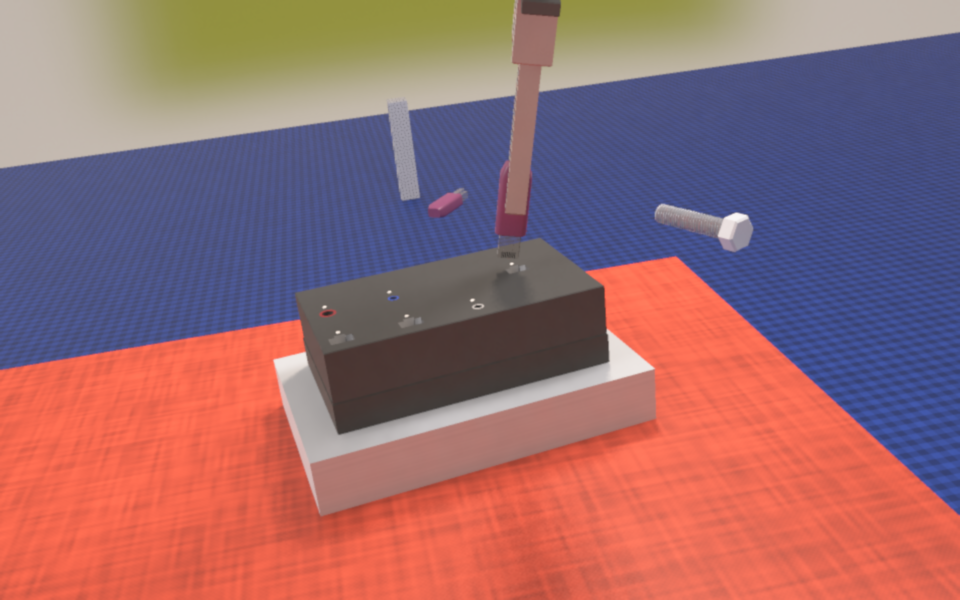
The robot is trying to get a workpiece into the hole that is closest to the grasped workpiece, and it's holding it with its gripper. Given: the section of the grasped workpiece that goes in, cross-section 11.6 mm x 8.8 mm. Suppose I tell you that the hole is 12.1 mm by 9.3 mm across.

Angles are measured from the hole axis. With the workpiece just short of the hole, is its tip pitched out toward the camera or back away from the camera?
Back away from the camera

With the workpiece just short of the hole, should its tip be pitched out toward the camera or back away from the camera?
Out toward the camera

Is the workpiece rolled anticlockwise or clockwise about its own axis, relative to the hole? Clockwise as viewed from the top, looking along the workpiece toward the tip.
Clockwise

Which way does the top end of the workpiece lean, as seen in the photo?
Right

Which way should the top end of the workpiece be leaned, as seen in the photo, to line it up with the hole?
Left

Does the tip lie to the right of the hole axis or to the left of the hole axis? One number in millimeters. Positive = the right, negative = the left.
-4.5

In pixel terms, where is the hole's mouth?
(517, 269)

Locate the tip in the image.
(507, 255)

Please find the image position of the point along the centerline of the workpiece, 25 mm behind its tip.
(512, 215)

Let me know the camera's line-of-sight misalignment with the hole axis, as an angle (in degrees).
68 deg

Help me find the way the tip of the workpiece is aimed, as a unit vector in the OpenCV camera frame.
[-0.07, 0.84, 0.54]

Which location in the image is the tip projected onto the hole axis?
(516, 254)
